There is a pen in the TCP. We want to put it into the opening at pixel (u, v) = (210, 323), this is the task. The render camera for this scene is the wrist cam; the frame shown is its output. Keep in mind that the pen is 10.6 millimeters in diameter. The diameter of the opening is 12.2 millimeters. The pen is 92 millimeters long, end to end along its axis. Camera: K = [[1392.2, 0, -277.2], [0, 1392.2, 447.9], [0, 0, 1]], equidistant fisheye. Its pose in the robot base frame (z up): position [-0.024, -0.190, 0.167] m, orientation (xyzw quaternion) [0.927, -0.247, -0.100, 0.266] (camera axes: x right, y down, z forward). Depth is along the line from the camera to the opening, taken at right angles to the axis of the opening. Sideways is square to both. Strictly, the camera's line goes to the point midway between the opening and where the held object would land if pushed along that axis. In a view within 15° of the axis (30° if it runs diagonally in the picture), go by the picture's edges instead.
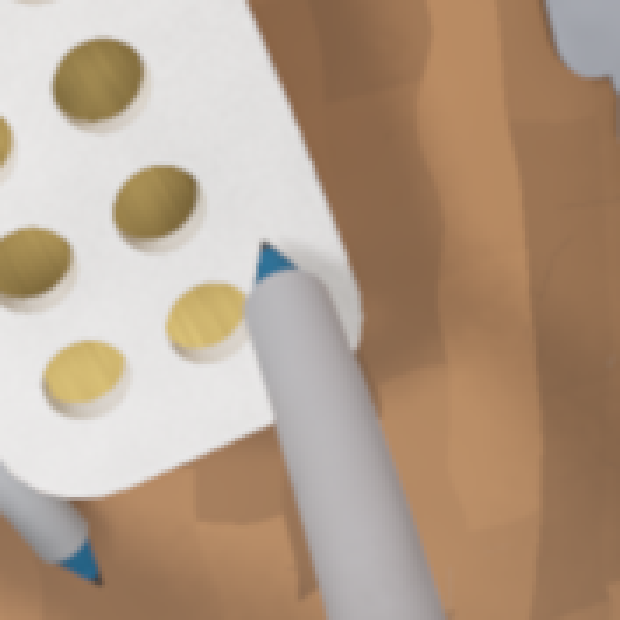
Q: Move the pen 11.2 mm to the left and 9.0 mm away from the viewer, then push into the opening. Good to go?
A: No. Tilt the pen's back end 8° to the right and 6° toward the viewer, pivoting on its leading end. Then make that move, and slide it straight in.
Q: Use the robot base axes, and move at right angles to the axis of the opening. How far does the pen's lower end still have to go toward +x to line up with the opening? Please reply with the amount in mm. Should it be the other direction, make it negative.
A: -10.0
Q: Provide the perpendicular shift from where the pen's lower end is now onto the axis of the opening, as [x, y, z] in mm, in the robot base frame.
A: [-10.0, -10.3, 0.0]
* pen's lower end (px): (264, 243)
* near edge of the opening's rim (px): (188, 288)
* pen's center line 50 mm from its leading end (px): (363, 539)
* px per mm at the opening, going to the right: 7.6
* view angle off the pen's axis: 36°
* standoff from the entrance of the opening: 5.1 mm
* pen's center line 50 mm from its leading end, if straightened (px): (409, 472)
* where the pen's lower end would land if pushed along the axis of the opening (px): (252, 226)
